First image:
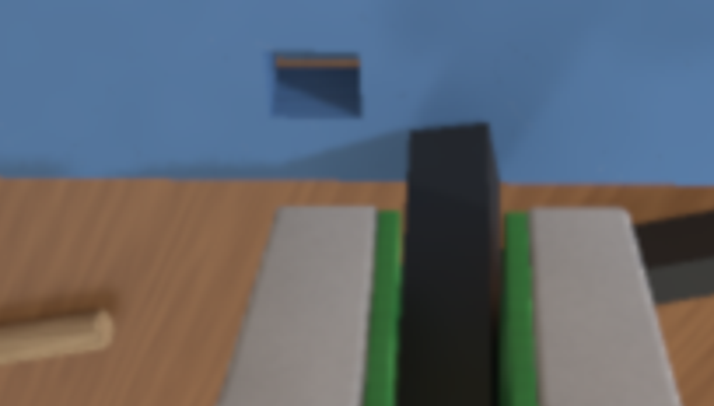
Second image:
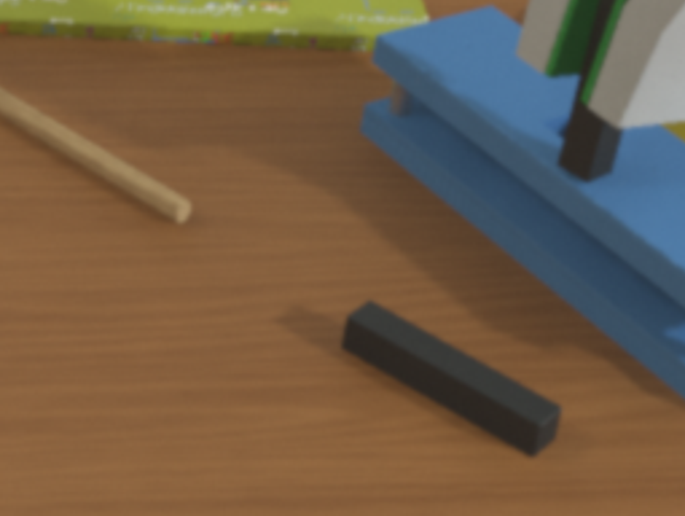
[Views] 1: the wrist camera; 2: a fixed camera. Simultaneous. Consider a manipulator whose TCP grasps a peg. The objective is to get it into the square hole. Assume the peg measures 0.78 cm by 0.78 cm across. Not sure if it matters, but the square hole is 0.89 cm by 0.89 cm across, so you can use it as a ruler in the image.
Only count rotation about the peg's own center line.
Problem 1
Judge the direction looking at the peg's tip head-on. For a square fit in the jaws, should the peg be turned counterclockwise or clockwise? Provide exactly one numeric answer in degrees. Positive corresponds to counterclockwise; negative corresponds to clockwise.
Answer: 10
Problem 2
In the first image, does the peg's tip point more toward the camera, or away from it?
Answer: Away
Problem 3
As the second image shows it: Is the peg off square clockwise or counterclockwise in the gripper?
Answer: Counterclockwise
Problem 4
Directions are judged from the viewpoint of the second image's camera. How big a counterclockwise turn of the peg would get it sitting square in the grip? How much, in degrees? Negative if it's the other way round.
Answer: -10
